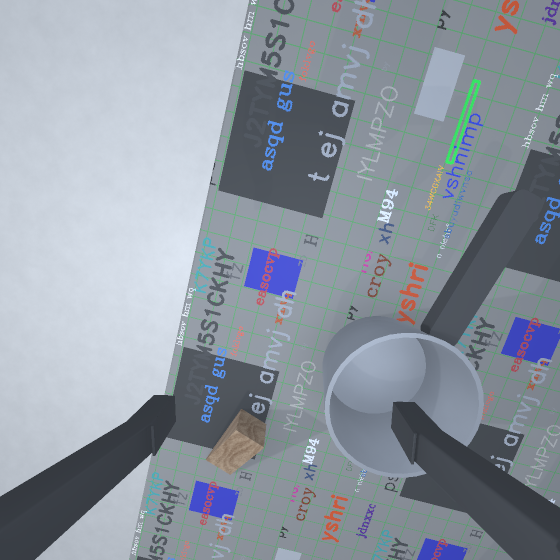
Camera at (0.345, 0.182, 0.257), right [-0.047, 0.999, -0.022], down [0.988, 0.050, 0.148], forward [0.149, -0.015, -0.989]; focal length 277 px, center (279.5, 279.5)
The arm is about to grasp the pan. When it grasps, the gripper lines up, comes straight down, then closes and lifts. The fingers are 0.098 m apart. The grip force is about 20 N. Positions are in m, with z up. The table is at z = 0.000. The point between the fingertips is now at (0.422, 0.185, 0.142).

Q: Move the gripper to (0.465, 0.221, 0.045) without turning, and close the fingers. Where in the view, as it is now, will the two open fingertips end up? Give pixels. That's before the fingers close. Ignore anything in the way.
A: (266, 387) and (385, 390)

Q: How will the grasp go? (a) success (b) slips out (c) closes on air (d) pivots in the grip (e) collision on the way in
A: a
